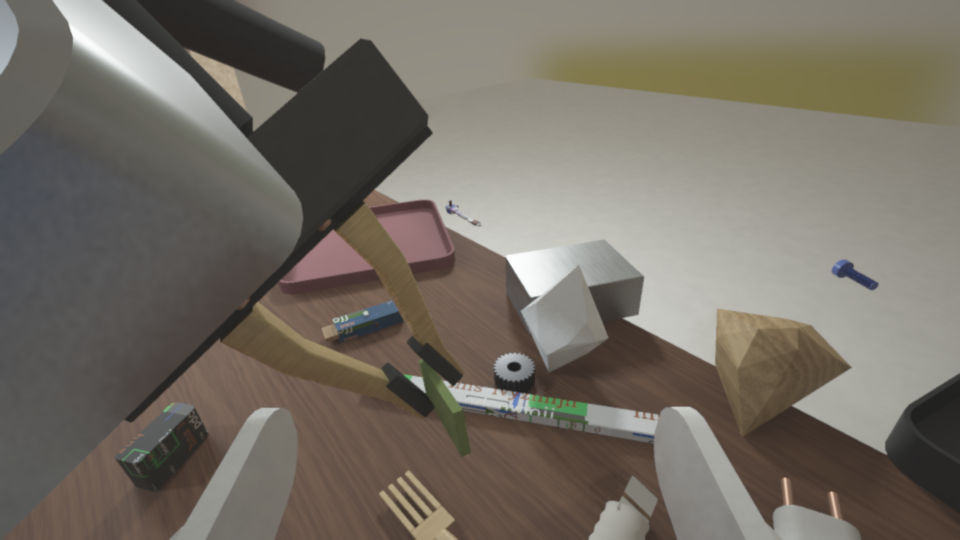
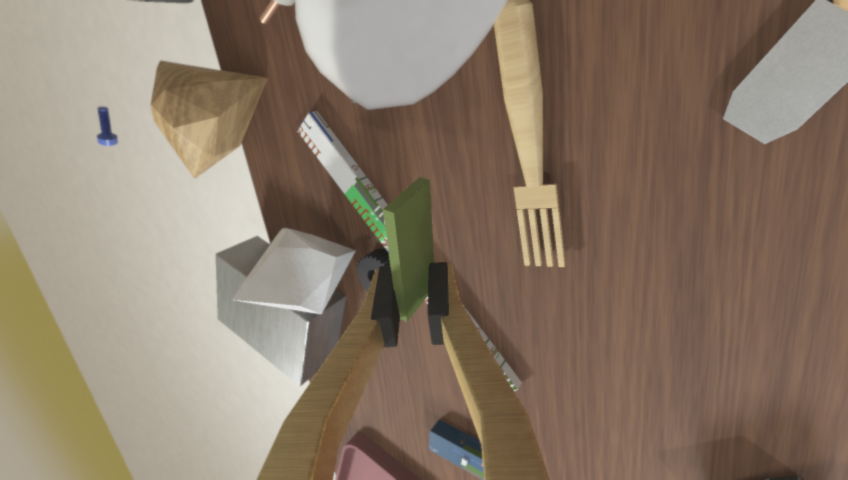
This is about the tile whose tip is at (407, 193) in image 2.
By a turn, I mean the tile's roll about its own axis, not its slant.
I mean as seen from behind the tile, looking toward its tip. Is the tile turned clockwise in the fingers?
No
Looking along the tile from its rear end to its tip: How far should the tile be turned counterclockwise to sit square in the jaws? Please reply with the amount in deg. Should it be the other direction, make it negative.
-31.4
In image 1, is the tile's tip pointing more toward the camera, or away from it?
Toward
